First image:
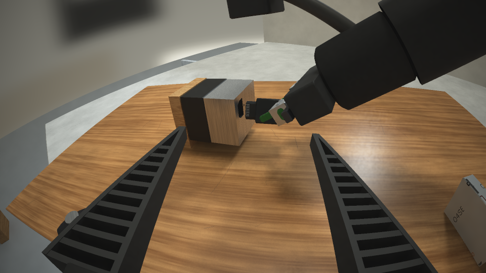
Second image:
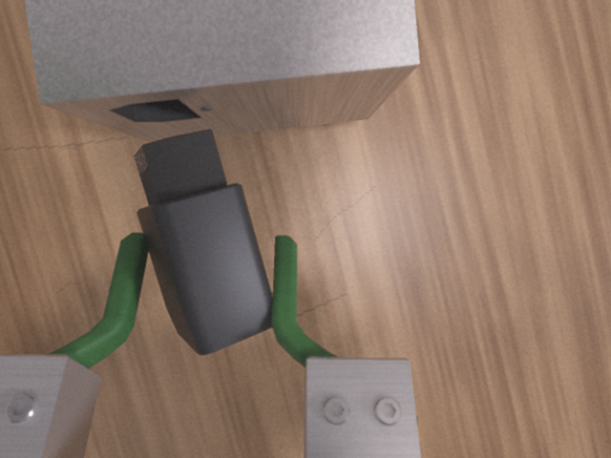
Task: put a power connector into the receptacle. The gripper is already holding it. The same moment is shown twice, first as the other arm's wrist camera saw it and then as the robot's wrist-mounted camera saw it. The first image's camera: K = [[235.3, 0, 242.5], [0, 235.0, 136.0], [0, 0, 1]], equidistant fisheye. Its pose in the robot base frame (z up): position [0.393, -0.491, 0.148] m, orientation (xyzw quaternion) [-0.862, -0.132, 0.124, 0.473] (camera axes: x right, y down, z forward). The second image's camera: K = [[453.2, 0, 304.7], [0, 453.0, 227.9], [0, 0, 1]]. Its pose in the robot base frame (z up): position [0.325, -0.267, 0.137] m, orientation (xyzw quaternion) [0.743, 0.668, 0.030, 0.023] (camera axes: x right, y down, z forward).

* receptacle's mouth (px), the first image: (240, 108)
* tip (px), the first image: (246, 110)
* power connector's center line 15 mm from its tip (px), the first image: (261, 110)
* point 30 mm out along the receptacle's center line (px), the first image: (269, 111)
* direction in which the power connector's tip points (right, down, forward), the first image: [-0.98, -0.07, 0.19]
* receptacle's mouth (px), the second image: (157, 113)
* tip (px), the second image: (169, 143)
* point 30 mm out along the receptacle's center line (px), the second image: (177, 268)
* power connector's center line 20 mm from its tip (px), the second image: (198, 242)
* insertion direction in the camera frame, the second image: [-0.11, -0.99, -0.08]
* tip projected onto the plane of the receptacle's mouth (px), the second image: (165, 113)
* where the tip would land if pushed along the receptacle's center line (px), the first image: (241, 109)
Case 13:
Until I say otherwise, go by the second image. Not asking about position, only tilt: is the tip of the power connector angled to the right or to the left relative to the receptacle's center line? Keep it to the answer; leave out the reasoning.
left
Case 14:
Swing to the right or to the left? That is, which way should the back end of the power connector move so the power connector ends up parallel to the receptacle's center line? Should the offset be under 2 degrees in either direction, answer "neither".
left
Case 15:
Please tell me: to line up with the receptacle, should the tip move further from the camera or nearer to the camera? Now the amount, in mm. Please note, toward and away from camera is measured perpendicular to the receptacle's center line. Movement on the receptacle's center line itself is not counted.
1.2 mm nearer
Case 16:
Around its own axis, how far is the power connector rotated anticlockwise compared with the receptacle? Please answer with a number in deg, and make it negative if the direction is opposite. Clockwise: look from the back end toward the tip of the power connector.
-26.5
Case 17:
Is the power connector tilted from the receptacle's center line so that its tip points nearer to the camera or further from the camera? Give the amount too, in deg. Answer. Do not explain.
0.4 degrees nearer
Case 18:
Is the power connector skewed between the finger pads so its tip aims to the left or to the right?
left
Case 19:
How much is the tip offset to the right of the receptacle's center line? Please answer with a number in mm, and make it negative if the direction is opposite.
+1.5
